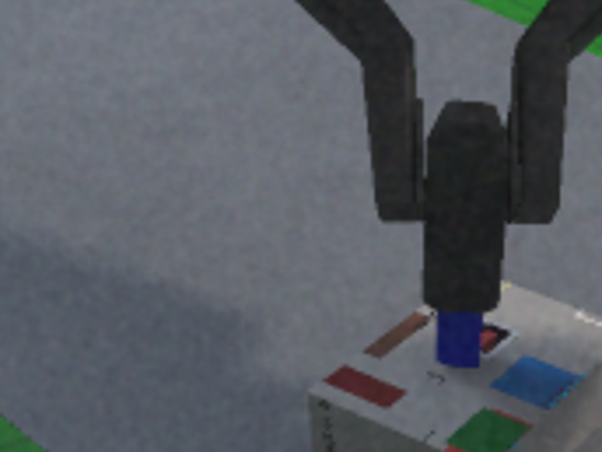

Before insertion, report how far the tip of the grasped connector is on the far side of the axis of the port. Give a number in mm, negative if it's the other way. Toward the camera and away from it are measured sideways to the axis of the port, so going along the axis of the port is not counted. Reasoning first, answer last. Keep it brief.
Tip at (456, 354), port at (481, 336)
Gap along the axis ≈ 1.3 mm
Pushed straight in, it lands at (456, 361)
Its miss has a component of 25.1 px toward the camera
Scale that way ≈ 3.26 px/mm
Offset = 25.1 / 3.26 = 7.7 mm
=> -7.7
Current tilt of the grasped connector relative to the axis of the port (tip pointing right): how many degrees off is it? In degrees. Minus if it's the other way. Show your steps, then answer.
Tip at (456, 354)
30 mm back along its center line: (466, 195)
If it were straight, that would be at (456, 195)
The difference has a component of 10.5 px right
At about 6.44 px/mm, that's 10.5 / 6.44 = 1.6 mm
Its top leans asin(1.6 / 30) = 3° that way, so its tip points left
=> -3
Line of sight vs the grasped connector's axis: 56°
